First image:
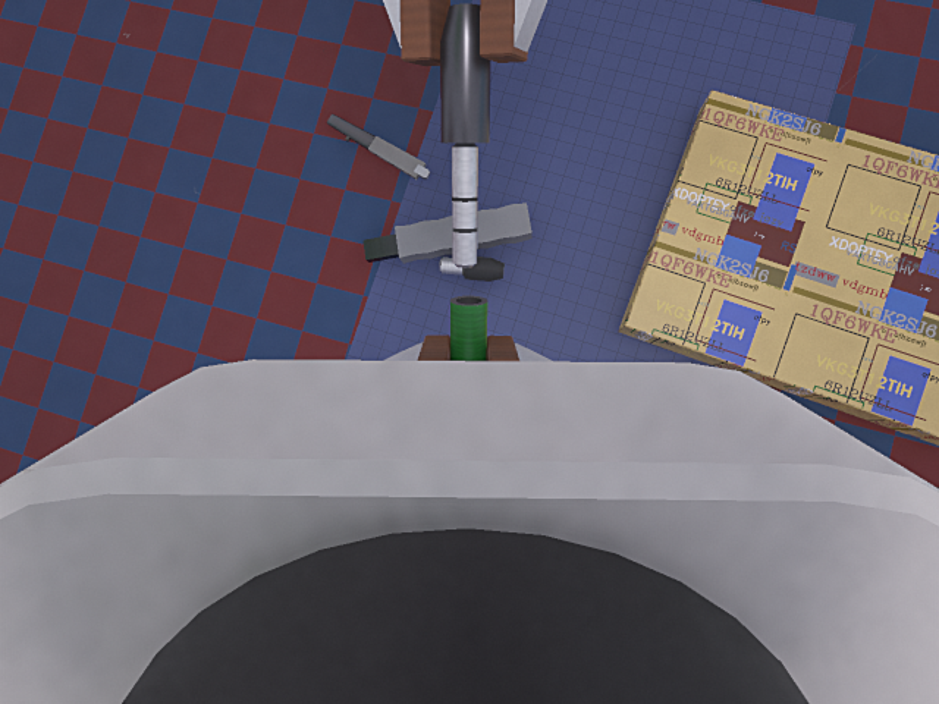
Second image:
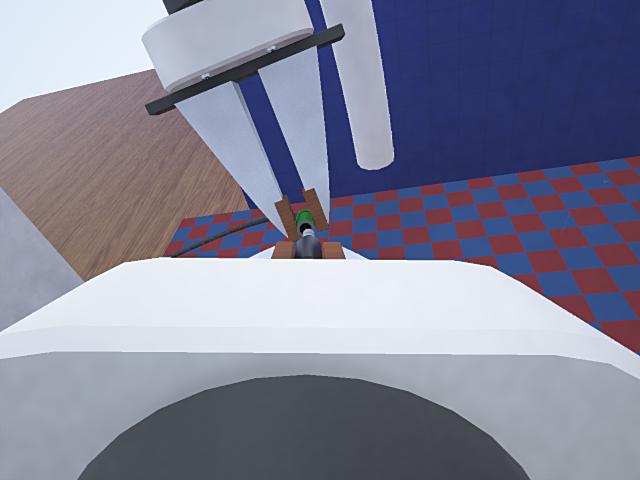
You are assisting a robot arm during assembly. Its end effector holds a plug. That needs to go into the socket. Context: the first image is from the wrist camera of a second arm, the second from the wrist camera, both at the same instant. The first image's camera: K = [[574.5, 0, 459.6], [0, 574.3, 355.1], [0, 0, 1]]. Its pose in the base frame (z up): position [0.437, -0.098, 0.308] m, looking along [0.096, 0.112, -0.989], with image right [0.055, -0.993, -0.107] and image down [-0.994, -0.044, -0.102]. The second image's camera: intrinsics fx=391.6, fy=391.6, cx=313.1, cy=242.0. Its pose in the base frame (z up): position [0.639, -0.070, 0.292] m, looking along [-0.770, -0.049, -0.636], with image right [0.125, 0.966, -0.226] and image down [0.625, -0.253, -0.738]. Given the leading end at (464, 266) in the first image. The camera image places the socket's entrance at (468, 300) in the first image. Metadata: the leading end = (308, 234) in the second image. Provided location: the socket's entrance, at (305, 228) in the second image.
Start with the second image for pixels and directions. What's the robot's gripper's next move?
Move the plug 1.7 mm left and 1.2 mm toward the top of the picture. Then slide it straight in.
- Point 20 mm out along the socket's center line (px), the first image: (469, 223)
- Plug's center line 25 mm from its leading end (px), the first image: (465, 164)
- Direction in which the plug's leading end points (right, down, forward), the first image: [0.00, 0.93, 0.36]
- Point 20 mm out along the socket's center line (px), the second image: (305, 236)
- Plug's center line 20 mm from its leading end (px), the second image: (308, 242)
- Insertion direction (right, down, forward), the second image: [-0.01, -0.23, 0.97]
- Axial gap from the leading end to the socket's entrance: 8.8 mm
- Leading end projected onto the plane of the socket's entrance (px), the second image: (308, 231)
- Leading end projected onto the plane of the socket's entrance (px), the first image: (464, 298)
